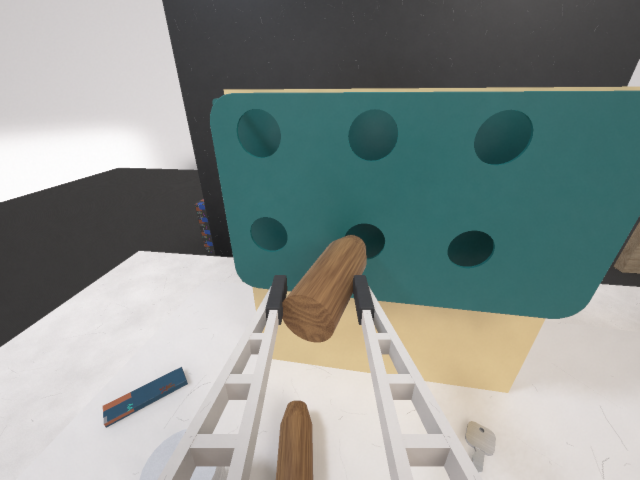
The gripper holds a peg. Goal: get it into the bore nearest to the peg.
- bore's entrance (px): [364, 242]
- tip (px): [352, 247]
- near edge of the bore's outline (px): [366, 223]
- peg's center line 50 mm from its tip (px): [326, 288]
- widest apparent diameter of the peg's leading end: 26 px
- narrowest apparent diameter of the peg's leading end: 22 px
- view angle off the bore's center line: 28°
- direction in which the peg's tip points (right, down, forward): [0.38, -0.42, 0.82]
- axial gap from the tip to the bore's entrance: 3.8 mm
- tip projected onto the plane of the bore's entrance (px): [353, 244]
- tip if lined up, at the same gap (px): [364, 244]
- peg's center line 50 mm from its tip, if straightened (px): [347, 292]
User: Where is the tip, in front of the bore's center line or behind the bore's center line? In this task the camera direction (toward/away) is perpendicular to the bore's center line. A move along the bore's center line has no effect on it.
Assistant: behind
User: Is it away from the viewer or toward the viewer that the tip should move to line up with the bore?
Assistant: toward
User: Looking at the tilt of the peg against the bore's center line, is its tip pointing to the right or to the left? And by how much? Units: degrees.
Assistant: right, 13°
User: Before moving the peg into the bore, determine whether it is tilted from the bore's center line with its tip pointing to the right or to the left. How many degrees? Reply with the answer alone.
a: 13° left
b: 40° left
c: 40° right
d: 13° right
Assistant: d
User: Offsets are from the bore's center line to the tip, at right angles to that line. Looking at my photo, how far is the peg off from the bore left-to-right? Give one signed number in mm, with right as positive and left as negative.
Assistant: -7.5 mm
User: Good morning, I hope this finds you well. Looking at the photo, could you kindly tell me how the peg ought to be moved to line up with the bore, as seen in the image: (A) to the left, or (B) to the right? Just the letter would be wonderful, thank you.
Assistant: B
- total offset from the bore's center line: 8.0 mm
